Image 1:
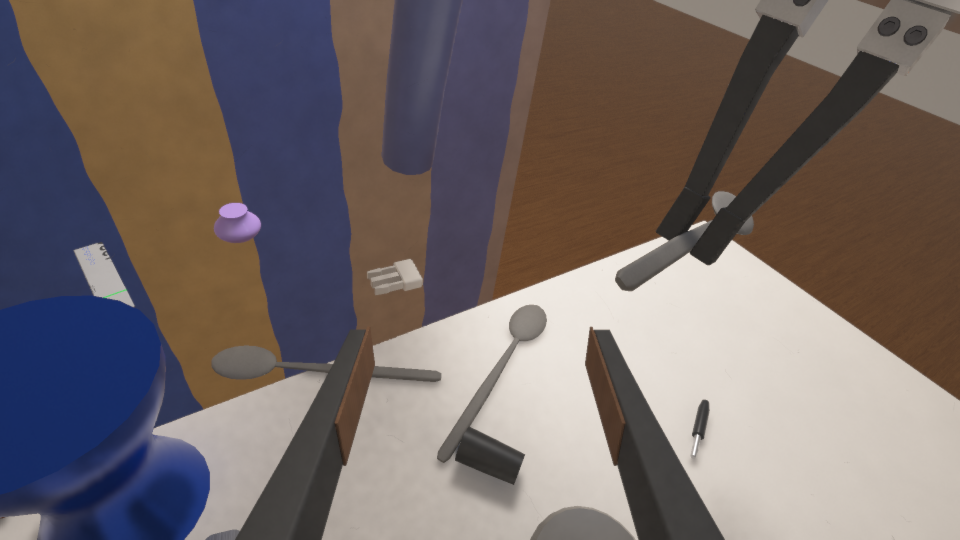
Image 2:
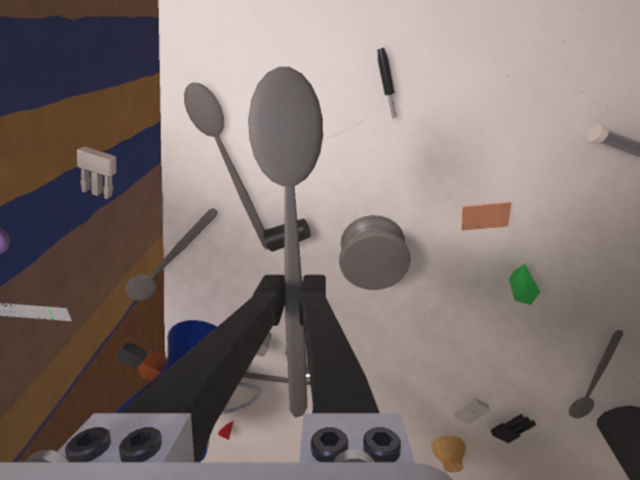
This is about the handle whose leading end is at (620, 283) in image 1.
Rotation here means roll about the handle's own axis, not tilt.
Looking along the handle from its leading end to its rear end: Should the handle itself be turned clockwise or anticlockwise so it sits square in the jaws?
Anticlockwise

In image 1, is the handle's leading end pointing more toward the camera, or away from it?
Toward

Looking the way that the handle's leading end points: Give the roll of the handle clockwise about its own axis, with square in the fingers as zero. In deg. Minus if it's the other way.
-21.0
